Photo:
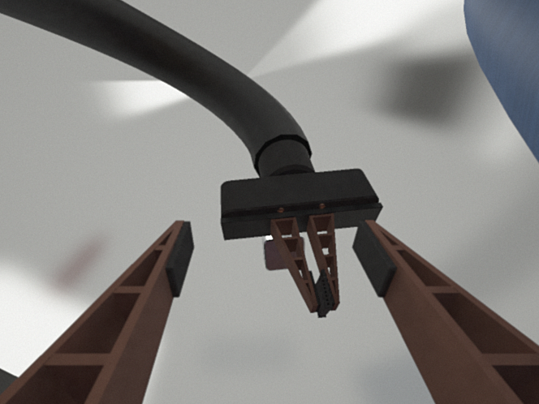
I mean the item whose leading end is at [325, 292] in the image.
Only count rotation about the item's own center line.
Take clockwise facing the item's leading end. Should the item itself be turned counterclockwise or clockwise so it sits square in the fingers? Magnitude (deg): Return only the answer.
Counterclockwise, 2.3°
